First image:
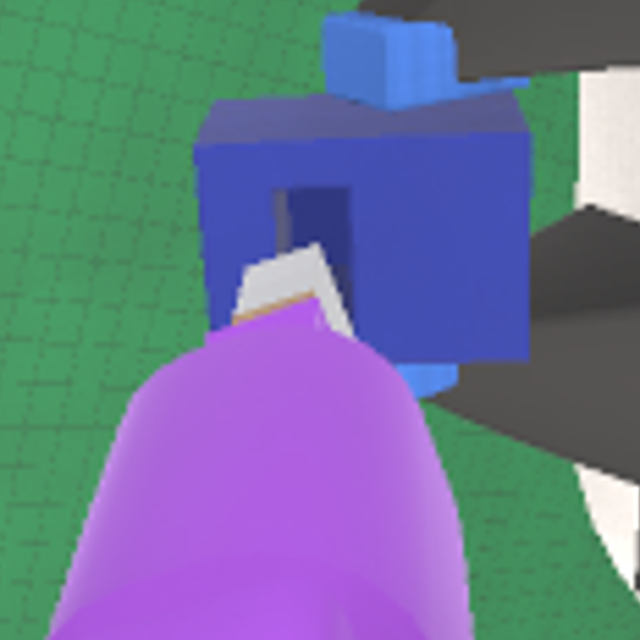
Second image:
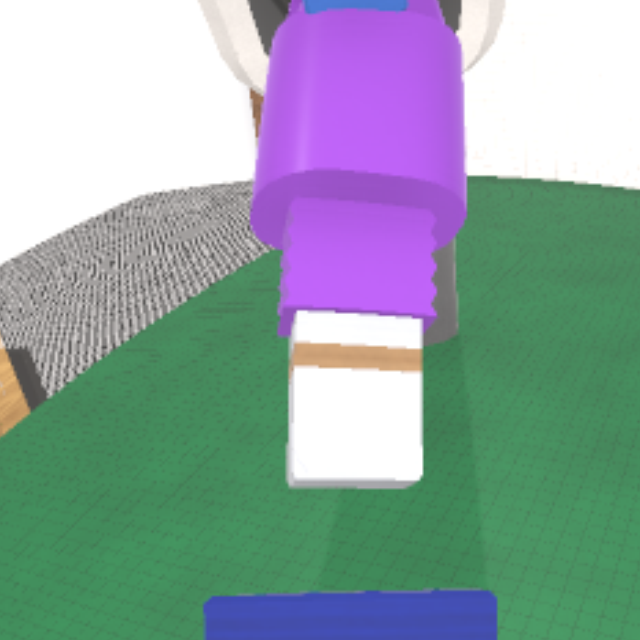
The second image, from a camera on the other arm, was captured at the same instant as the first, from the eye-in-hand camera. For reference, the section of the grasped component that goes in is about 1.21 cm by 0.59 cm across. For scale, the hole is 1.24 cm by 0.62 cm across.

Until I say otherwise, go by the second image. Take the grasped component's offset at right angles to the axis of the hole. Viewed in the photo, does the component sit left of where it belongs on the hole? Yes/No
Yes
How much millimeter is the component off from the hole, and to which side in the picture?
1.5 mm to the left
